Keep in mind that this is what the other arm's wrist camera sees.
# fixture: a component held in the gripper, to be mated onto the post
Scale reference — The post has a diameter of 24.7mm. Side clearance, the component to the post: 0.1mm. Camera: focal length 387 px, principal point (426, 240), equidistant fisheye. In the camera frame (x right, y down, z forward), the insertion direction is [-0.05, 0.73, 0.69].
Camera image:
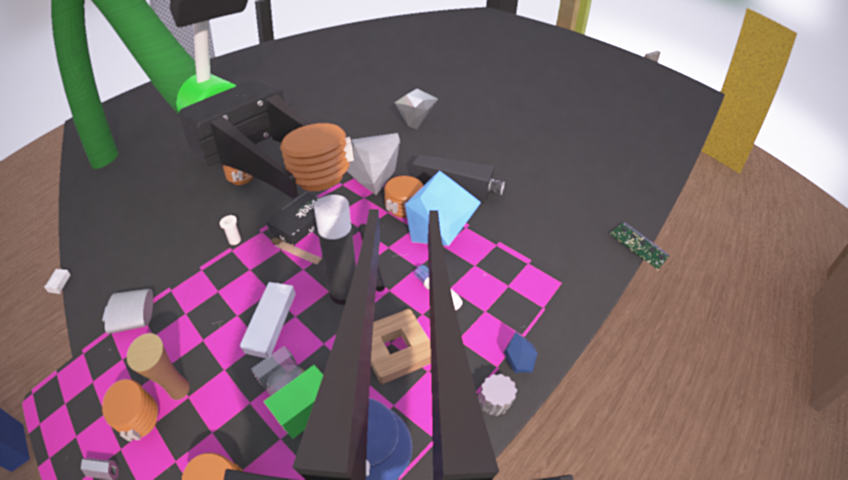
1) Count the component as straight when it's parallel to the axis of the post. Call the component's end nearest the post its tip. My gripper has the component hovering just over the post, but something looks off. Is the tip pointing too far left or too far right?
Too far right.
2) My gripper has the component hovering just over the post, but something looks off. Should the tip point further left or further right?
Further left.
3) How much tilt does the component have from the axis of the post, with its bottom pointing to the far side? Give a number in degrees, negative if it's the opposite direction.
-2
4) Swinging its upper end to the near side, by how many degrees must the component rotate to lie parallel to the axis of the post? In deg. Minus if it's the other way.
2
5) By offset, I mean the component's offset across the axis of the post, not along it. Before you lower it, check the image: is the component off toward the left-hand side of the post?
Yes
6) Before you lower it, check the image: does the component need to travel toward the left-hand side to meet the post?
No
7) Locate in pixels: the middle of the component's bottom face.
(320, 178)
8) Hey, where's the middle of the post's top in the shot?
(331, 205)
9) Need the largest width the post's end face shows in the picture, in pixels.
35 px
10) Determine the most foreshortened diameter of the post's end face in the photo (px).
21 px
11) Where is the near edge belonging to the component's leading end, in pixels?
(321, 190)
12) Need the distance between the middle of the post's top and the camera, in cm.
27.6 cm
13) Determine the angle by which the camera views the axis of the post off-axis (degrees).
52°
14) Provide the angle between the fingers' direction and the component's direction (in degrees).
86°
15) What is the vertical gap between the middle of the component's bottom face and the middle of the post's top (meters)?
0.024 m
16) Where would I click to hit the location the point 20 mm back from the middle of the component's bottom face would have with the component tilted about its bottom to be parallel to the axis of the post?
(317, 152)
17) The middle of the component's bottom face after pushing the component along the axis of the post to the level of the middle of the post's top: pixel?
(324, 207)
